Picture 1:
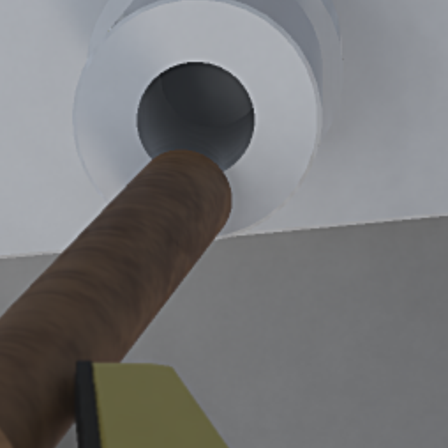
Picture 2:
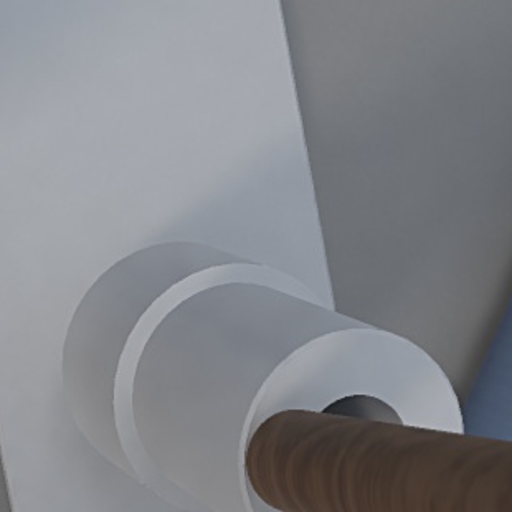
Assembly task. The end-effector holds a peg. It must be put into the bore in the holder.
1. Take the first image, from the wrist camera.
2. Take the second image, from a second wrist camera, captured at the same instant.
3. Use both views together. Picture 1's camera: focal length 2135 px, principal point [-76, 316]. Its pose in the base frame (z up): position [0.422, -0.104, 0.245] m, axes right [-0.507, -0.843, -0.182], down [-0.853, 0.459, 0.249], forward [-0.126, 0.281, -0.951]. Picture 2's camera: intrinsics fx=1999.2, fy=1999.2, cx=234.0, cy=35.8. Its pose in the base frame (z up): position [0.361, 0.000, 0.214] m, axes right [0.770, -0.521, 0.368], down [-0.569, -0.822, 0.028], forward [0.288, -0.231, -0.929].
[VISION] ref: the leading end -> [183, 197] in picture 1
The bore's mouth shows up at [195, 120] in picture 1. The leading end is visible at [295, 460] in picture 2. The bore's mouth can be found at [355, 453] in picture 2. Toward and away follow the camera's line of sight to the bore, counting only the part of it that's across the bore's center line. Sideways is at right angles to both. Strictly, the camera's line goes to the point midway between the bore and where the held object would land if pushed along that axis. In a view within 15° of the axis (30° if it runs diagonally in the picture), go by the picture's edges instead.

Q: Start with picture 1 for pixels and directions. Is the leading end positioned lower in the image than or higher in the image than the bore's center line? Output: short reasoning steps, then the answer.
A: Leading end at [183, 197], bore at [195, 120]
Gap along the axis ≈ 1.9 mm
Pushed straight in, it lands at [184, 193]
Its miss has a component of 73.4 px down in the image
Scale that way ≈ 10.82 px/mm
Offset = 73.4 / 10.82 = 6.8 mm
Answer: lower
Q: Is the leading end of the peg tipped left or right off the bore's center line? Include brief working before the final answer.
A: Leading end at [183, 197]
50 mm back along its center line: [17, 391]
If it were straight, that would be at [135, 340]
The difference has a component of 118.2 px left
At about 14.31 px/mm, that's 118.2 / 14.31 = 8.3 mm
Its rear end leans asin(8.3 / 50) = 10° that way, so its leading end points right
Answer: right
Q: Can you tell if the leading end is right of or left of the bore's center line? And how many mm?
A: 0.7 mm left
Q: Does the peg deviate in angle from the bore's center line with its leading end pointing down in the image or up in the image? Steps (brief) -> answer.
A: Leading end at [183, 197]
50 mm back along its center line: [17, 391]
If it were straight, that would be at [135, 340]
The difference has a component of 60.7 px down in the image
At about 13.86 px/mm, that's 60.7 / 13.86 = 4.4 mm
Its rear end leans asin(4.4 / 50) = 5° that way, so its leading end points up in the image
Answer: up
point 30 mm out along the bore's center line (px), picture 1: [171, 183]
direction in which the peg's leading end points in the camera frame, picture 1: [0.34, -0.32, 0.88]
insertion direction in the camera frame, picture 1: [0.18, -0.25, 0.95]
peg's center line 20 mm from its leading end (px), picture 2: [371, 478]
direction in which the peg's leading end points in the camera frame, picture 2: [-0.27, 0.13, 0.95]
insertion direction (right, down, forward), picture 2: [-0.37, -0.03, 0.93]
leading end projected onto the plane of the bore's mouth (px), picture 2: [286, 455]
